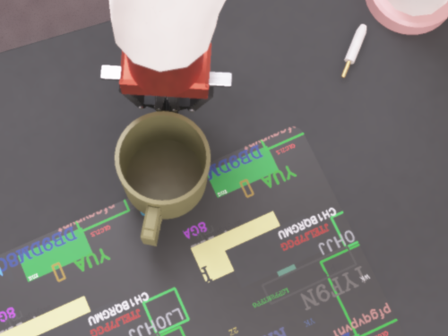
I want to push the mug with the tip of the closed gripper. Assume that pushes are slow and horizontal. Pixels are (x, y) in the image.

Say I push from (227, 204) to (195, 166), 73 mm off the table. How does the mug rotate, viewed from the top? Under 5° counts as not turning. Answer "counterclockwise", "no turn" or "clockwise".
counterclockwise
